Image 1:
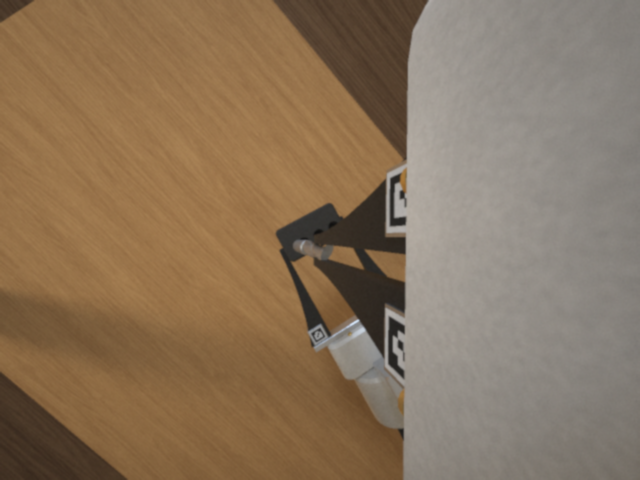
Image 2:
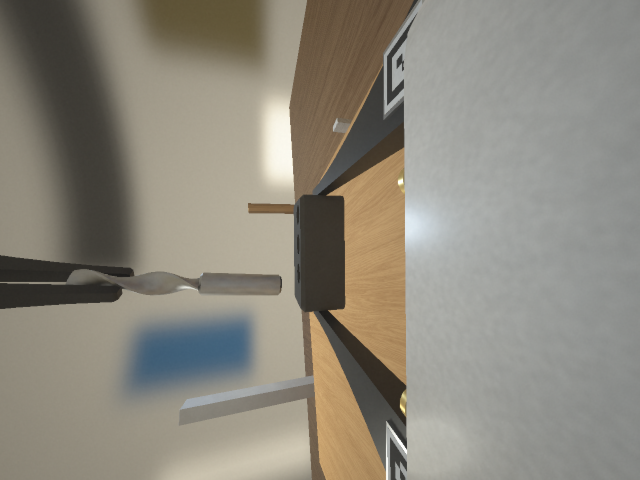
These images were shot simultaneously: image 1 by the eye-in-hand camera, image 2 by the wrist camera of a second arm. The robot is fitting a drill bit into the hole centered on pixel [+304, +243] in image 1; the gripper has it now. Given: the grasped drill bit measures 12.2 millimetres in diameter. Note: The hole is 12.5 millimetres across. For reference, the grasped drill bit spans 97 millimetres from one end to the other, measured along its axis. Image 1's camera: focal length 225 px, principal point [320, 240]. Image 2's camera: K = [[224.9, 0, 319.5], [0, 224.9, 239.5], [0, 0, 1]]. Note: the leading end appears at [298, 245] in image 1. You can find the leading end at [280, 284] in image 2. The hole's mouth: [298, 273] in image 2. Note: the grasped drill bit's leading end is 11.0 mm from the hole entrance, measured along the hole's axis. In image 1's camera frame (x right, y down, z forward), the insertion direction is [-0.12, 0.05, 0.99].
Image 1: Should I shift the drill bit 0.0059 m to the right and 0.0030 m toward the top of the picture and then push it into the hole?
No. Tilt the drill bit's tail end 7.9° to the left and 3.5° toward the top of the picture, pivoting on its leading end. Then make that move, and guide it straight in.
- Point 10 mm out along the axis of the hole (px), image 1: [304, 242]
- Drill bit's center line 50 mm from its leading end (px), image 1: [309, 248]
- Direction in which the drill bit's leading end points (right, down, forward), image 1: [-0.26, -0.01, 0.97]
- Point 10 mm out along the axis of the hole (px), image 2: [282, 274]
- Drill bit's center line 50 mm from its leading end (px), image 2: [186, 283]
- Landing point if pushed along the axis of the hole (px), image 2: [298, 283]
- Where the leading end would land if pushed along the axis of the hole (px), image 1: [298, 246]
